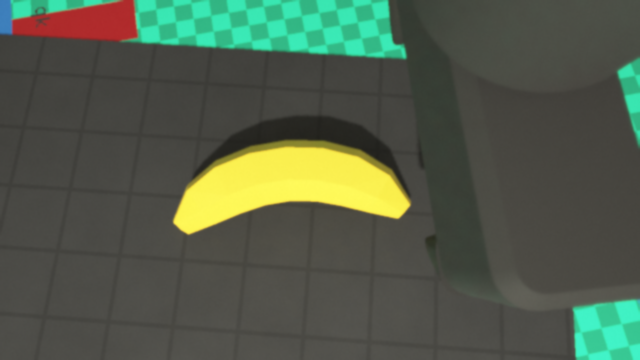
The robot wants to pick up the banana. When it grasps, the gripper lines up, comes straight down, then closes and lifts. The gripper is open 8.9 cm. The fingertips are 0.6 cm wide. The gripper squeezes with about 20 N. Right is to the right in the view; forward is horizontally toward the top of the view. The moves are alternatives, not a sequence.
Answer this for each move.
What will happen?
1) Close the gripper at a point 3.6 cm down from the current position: A finger catches its edge, and pushes it aside.
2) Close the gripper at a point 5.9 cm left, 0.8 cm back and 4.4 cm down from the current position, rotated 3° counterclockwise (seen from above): It's held firmly, and lifts cleanly.
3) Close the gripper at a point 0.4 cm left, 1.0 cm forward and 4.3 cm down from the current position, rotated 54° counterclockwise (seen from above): The fingers miss it, and close on air.
